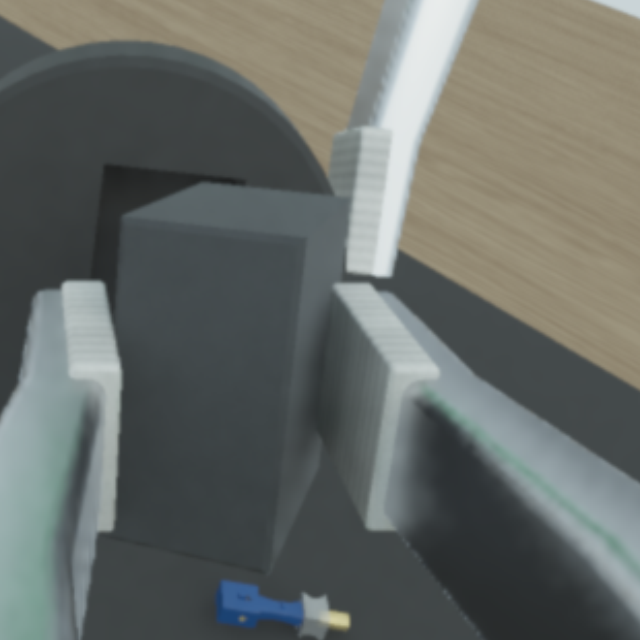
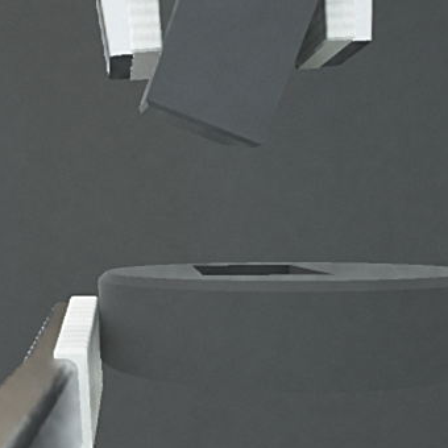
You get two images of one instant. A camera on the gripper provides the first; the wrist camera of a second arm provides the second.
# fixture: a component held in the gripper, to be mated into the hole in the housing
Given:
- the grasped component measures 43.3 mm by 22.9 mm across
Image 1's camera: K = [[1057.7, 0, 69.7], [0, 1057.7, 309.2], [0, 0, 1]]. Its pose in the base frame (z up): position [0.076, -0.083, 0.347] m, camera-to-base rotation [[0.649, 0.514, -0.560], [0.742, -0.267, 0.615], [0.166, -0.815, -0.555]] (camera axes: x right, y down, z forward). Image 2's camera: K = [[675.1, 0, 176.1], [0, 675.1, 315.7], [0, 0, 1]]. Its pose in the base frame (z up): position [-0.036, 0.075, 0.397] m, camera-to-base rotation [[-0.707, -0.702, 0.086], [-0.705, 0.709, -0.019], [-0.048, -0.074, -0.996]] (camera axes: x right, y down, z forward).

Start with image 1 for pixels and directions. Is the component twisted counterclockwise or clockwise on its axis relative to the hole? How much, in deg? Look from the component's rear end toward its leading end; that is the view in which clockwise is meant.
Counterclockwise, 5 degrees
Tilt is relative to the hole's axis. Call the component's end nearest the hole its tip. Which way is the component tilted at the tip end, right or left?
Right
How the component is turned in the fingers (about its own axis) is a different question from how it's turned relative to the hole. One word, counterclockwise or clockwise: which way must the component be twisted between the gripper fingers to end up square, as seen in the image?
counterclockwise
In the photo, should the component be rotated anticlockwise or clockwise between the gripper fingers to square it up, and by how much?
It should be rotated 2° anticlockwise between the fingers.
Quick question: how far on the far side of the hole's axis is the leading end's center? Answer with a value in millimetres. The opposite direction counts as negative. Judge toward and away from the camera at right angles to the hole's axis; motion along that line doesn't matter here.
-2.6
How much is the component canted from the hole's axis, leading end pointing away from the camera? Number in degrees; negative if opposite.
14
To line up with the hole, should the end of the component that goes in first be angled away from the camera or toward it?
toward
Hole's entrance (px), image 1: [157, 290]
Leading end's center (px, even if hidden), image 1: [262, 324]
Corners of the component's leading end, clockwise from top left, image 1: [209, 187], [345, 202], [314, 458], [187, 435]
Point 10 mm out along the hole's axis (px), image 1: [159, 310]
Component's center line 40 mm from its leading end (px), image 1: [196, 397]
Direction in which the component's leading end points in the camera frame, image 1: [0.37, -0.21, 0.90]
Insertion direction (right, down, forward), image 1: [0.04, -0.39, 0.92]
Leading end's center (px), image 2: [191, 128]
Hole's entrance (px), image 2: [252, 269]
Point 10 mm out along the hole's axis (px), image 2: [252, 225]
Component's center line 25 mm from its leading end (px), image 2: [234, 9]
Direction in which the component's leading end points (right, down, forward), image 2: [-0.35, 0.91, 0.21]
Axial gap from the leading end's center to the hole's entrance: 30.5 mm
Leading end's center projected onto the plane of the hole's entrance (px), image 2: [191, 271]
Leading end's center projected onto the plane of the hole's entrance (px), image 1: [240, 259]
